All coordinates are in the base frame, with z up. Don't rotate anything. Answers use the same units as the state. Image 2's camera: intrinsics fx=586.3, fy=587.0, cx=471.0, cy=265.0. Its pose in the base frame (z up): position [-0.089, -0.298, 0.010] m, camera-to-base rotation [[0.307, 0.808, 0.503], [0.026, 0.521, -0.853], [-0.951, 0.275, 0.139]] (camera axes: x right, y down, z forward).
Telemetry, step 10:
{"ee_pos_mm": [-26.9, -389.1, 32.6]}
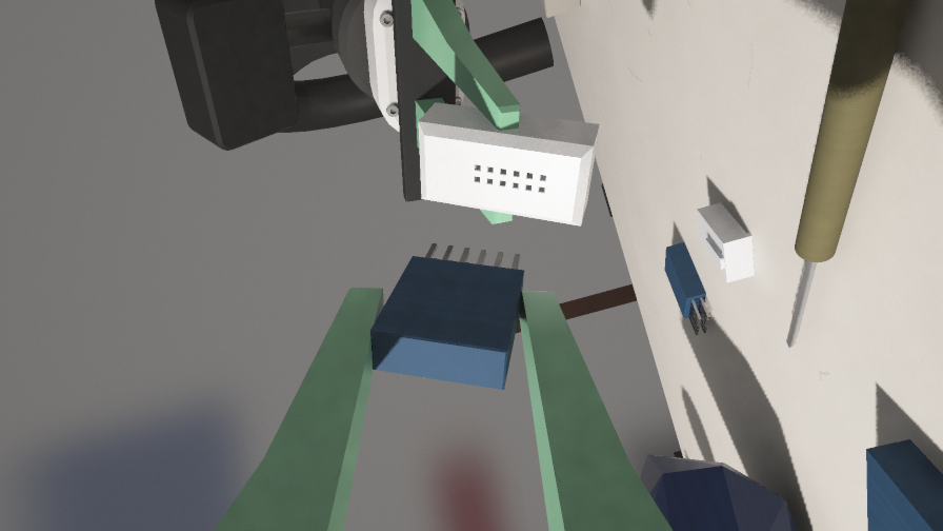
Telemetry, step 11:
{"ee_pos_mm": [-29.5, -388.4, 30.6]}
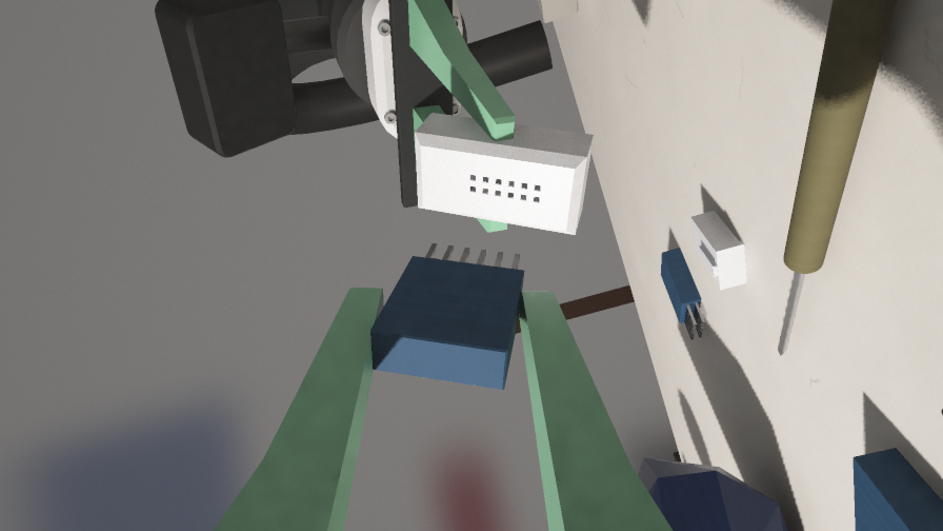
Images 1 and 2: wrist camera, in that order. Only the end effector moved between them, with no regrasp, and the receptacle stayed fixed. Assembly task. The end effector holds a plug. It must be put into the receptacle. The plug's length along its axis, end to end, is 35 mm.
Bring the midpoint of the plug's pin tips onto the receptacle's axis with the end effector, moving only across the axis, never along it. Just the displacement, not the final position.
[3.6, -1.4, 4.0]
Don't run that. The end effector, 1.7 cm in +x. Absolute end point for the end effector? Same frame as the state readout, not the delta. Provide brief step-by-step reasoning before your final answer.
Now at [-29.5, -388.4, 30.6]
Move by [17.0, 0.0, 0.0]
x: -29.5 + 17.0 = -12.5
y: -388.4 + 0.0 = -388.4
z: 30.6 + 0.0 = 30.6
Final answer: [-12.5, -388.4, 30.6]
